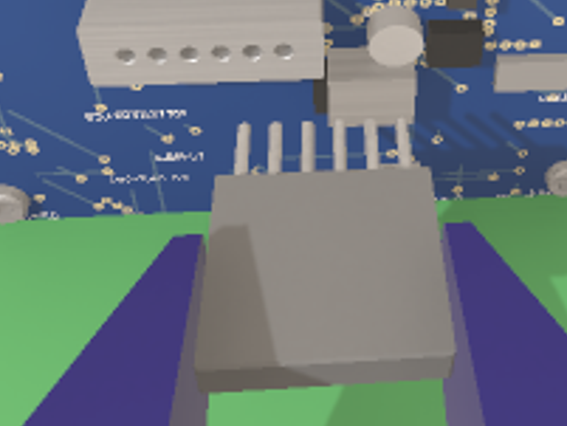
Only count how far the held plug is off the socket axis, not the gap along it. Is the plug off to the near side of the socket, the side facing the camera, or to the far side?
far
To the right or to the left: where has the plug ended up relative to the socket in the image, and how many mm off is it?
To the right, 13.6 mm
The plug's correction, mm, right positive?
-13.6 mm
